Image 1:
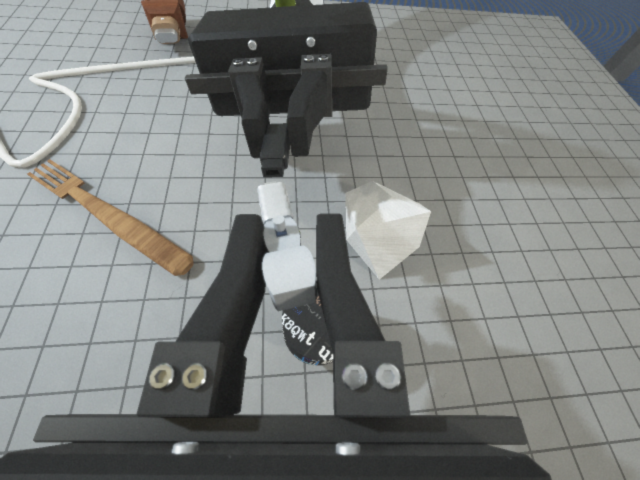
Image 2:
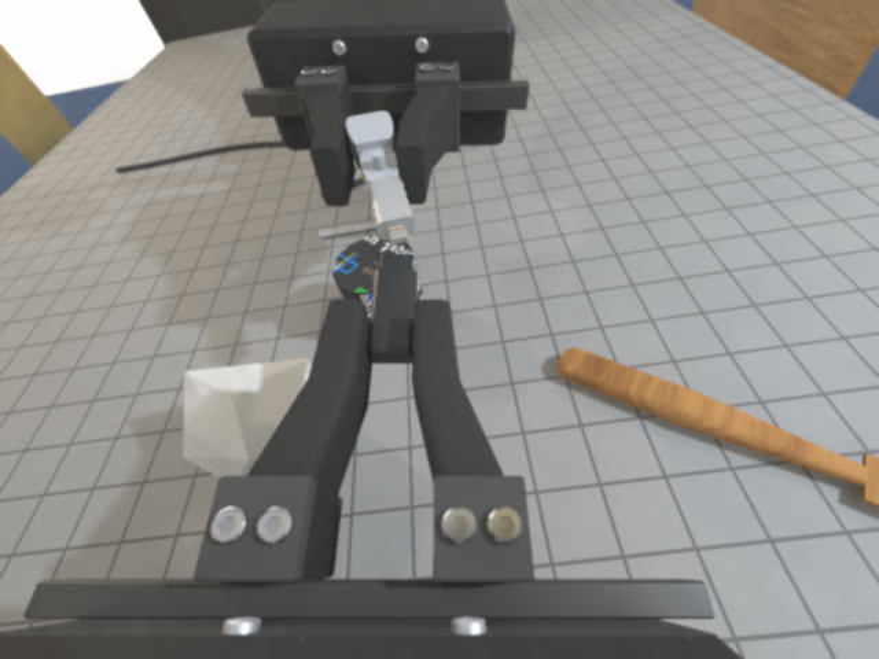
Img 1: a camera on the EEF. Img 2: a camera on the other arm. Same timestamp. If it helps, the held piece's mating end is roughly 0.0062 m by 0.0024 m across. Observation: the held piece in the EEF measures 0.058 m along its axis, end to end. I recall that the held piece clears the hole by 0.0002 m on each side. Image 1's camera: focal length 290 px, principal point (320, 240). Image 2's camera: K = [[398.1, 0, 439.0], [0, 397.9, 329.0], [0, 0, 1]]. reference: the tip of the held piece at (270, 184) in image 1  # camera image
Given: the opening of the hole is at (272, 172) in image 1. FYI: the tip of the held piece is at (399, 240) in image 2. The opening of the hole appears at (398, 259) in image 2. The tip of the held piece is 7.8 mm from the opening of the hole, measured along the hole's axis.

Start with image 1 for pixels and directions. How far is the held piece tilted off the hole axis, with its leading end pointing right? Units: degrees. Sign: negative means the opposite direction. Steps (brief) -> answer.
Leading end at (270, 184)
50 mm back along its center line: (291, 279)
If it were straight, that would be at (254, 286)
The difference has a component of 34.4 px right
At about 3.02 px/mm, that's 34.4 / 3.02 = 11.4 mm
Its back end leans asin(11.4 / 50) = 13° that way, so its leading end points left
Answer: -13

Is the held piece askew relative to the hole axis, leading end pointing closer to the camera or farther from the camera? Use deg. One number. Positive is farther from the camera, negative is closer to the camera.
6

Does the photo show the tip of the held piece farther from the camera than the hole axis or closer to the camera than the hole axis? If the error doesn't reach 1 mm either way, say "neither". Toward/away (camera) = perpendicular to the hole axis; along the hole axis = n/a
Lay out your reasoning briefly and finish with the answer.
Image 1: leading end at (270, 184), hole at (272, 172)
Image 2: leading end at (399, 240), hole at (398, 259)
Let g be the gap along the axis, d the offset away from image 1's camera, and s the offset to the right in image 1
s ≈ 0.0 mm
In image 1 it looks 5.1 mm out along the axis: 0.66 g + 0.75 d = 5.1
In image 2 it looks 6.1 mm out along the axis: 0.77 g - 0.58 d - 0.27 s = 6.1
Solving: g = 7.8 mm, d = -0.1 mm
Answer: neither

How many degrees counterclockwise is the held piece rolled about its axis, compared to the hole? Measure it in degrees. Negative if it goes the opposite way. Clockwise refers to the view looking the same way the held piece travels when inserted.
-2
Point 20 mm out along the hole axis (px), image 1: (267, 204)
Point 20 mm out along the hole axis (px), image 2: (401, 213)
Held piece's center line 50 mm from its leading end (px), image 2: (372, 140)
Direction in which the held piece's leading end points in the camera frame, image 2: [0.25, 0.85, -0.46]
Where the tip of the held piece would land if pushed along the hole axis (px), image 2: (398, 259)
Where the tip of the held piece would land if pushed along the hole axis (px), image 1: (272, 172)
